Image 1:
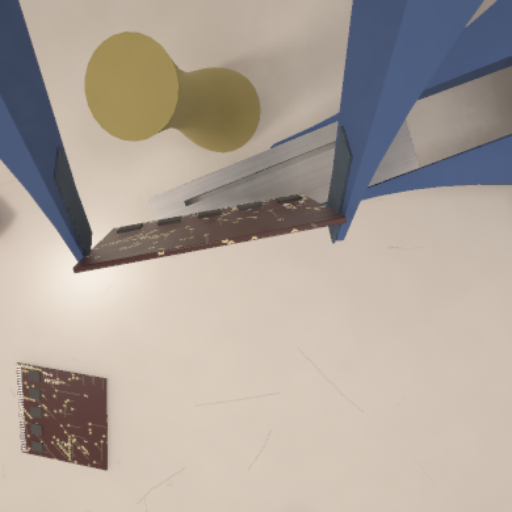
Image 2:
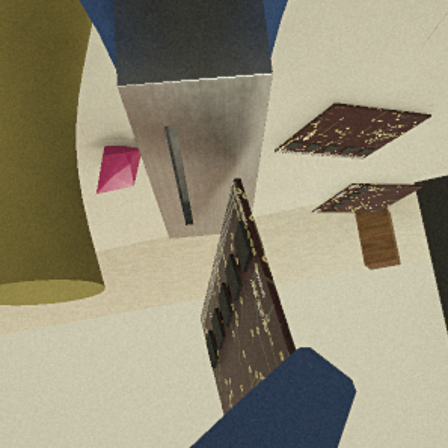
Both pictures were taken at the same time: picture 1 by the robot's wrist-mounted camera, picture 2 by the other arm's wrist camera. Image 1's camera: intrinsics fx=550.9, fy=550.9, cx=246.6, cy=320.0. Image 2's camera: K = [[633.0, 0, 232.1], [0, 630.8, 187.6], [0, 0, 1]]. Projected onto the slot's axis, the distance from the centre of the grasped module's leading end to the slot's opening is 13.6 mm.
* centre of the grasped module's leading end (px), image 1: [208, 212]
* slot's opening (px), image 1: [266, 171]
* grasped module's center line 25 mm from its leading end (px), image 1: [208, 221]
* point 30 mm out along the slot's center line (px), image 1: [246, 172]
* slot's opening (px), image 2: [182, 186]
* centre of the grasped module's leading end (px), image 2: [217, 258]
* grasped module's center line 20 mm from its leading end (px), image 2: [235, 325]
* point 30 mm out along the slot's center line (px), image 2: [191, 310]
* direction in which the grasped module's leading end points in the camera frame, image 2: [-0.24, -0.79, 0.57]
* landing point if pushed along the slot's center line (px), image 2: [212, 210]
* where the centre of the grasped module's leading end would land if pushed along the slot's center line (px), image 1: [218, 209]
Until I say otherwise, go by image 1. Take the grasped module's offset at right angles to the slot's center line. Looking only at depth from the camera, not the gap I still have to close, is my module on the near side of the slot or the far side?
It's on the far side.
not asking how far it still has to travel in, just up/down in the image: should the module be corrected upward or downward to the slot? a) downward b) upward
b
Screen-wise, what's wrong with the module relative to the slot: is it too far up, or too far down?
It's too far down on the screen.
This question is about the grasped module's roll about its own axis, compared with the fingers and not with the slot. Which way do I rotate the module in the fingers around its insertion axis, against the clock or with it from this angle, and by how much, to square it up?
With the clock, 6°
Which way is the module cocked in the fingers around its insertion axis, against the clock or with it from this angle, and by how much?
Against the clock, 6°
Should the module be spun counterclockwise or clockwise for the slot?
Counterclockwise
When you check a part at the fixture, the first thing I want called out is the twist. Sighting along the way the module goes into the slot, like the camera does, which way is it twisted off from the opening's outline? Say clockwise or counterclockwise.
clockwise
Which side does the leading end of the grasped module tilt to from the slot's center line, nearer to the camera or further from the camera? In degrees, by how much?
18 deg further
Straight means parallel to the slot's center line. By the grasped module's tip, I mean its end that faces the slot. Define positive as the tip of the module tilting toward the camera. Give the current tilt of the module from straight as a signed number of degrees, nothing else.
-18
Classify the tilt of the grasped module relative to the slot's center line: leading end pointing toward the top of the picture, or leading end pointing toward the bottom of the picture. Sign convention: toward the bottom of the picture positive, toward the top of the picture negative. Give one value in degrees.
-5
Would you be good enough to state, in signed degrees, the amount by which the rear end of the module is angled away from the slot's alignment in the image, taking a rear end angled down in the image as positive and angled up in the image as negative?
+5°
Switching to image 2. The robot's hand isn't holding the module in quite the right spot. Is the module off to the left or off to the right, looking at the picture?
It's off to the right.
